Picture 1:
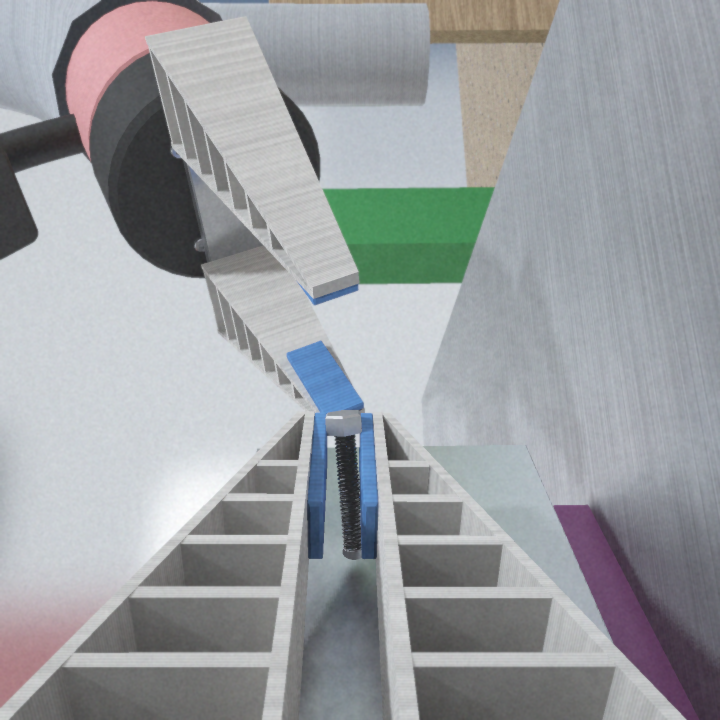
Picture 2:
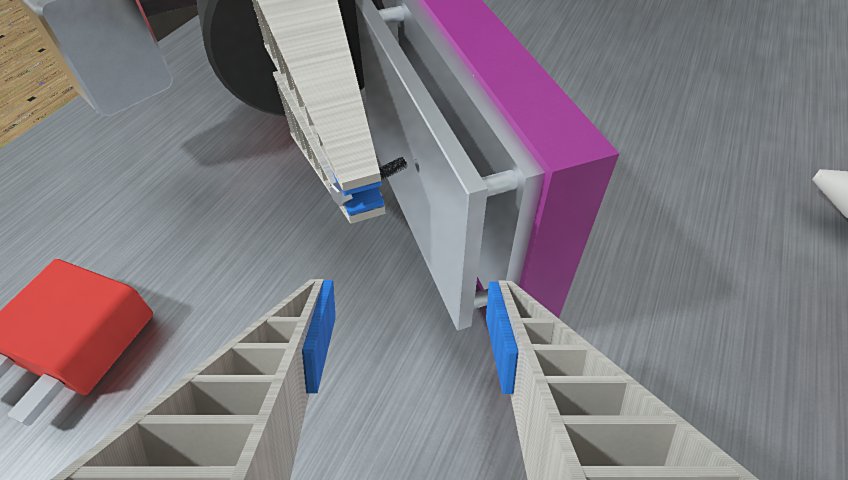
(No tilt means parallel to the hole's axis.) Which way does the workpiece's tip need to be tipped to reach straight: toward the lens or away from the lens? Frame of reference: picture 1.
Away from the lens, by 19°.

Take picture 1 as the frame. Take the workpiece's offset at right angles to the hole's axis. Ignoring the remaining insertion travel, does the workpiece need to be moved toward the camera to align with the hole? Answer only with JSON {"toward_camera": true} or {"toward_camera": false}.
{"toward_camera": false}

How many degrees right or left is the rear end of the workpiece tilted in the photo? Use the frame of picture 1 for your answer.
4° left.
